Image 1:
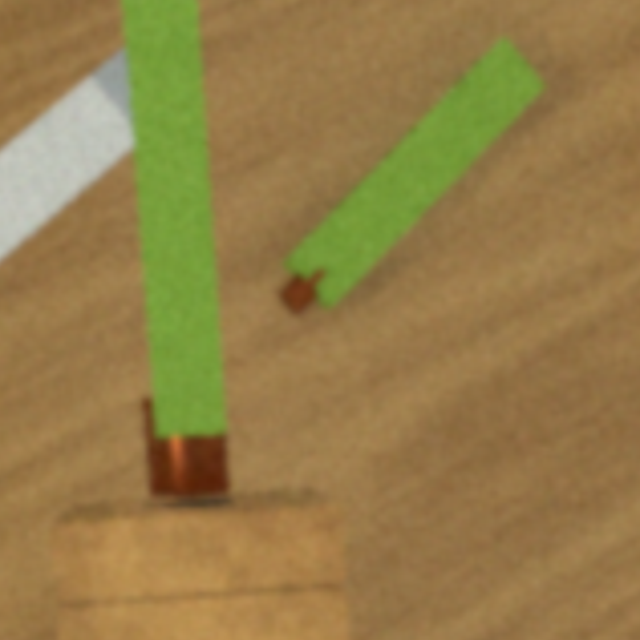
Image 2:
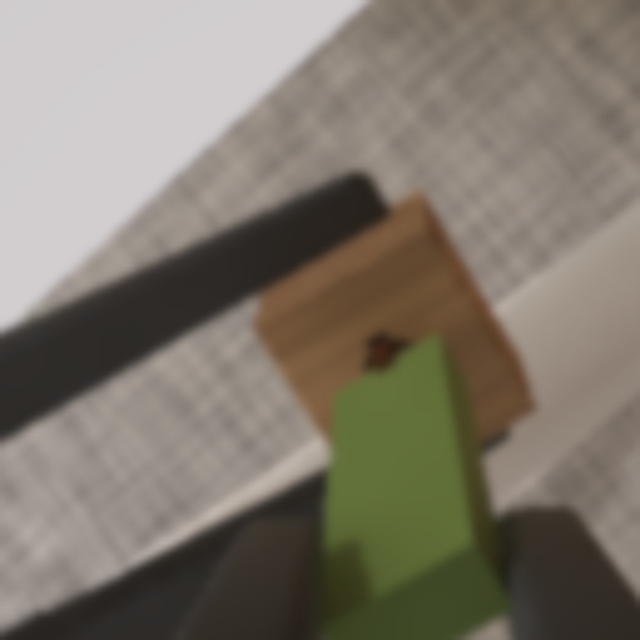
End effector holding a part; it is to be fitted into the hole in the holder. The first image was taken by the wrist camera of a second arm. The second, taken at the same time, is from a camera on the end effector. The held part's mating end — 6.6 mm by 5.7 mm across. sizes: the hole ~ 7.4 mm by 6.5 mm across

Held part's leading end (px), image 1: [195, 493]
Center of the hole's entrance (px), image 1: [195, 503]
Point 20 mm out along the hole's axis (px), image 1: [176, 249]
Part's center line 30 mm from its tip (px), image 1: [167, 104]
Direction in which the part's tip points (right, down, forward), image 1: [0.06, 0.98, 0.21]
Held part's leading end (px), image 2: [398, 373]
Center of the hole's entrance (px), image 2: [396, 371]
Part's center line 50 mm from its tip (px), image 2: [411, 551]
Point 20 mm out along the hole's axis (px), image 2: [399, 428]
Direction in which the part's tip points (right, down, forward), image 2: [-0.05, -0.33, 0.94]
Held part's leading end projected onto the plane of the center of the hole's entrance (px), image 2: [398, 371]
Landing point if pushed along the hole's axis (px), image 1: [196, 503]
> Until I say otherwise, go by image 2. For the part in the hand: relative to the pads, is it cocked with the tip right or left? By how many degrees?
0°
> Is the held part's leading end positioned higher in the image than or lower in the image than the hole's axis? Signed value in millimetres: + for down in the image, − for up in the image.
0.0
